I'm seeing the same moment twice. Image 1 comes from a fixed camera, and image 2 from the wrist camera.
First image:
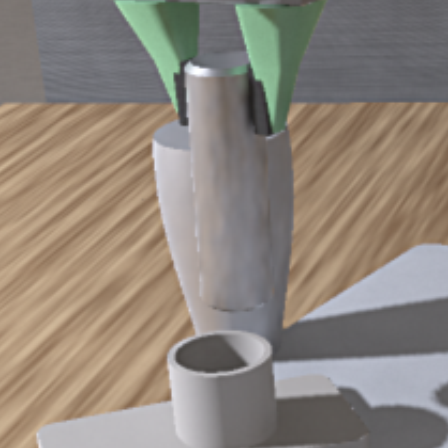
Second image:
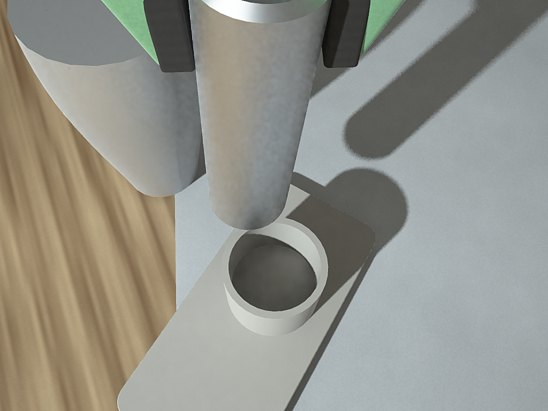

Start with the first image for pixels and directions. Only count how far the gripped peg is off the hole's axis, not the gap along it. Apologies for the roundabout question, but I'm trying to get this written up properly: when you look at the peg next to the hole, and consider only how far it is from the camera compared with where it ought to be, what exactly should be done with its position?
Move it closer to the camera
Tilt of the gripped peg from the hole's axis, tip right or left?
left
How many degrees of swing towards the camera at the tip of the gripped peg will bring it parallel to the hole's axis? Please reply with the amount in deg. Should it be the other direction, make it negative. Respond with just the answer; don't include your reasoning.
2
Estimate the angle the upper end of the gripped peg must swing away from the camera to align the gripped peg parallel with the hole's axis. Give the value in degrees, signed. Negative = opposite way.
2
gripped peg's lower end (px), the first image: [237, 298]
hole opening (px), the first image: [219, 352]
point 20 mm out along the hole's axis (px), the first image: [213, 299]
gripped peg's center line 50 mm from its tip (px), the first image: [229, 167]
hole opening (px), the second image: [274, 265]
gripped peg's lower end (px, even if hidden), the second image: [247, 196]
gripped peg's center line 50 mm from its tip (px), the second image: [253, 101]
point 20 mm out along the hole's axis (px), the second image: [276, 243]
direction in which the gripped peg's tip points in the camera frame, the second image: [-0.08, 0.44, 0.90]
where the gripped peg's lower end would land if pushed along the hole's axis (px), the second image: [248, 210]
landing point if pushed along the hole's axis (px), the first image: [240, 325]
